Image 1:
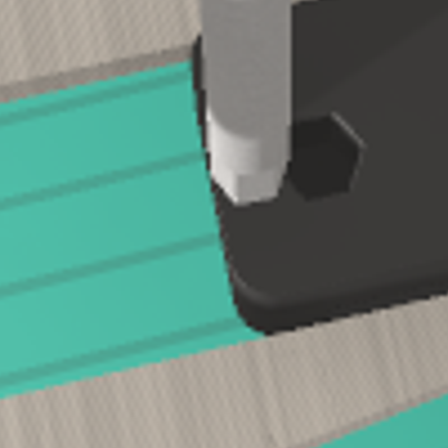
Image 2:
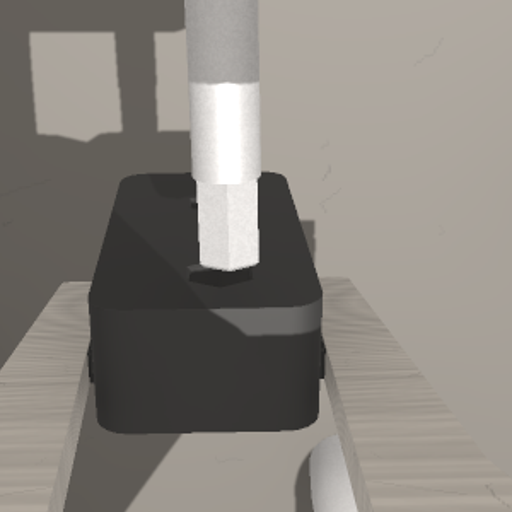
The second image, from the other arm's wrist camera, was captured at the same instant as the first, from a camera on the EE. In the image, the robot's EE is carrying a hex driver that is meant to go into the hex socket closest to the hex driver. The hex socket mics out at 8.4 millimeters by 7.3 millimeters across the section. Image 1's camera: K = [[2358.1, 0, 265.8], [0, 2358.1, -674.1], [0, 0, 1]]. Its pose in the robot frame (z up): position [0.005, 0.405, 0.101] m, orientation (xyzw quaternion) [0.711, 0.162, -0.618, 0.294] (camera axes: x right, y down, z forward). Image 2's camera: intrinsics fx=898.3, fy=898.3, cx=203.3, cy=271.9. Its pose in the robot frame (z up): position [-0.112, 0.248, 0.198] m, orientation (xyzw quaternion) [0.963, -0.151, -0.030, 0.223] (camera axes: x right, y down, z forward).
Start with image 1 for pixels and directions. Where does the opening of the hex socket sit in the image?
(319, 155)
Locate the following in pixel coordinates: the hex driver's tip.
(249, 168)
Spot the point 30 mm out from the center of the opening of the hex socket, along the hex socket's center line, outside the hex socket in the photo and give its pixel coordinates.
(322, 51)
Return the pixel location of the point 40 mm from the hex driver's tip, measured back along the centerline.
(245, 11)
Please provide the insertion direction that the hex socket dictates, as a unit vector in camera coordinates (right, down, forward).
[0.01, 0.58, 0.81]
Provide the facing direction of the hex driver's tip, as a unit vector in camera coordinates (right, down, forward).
[0.00, 0.60, 0.80]
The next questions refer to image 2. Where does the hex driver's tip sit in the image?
(229, 261)
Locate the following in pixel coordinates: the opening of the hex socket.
(219, 272)
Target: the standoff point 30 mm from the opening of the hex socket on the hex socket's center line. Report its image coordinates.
(216, 18)
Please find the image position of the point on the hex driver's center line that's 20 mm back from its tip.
(223, 82)
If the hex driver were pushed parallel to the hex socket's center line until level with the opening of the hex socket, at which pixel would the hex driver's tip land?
(229, 296)
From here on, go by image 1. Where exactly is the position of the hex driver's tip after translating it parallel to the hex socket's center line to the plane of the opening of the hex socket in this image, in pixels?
(250, 181)
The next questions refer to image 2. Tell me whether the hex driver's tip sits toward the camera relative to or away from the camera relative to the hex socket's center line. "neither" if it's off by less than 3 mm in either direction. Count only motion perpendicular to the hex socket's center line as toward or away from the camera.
Toward
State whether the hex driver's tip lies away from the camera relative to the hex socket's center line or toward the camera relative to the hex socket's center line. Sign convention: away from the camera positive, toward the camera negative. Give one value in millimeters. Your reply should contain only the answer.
-7.0
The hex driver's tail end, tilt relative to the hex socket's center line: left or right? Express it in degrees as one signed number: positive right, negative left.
-1
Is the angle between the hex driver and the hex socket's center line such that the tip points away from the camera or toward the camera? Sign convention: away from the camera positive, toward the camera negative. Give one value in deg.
-1
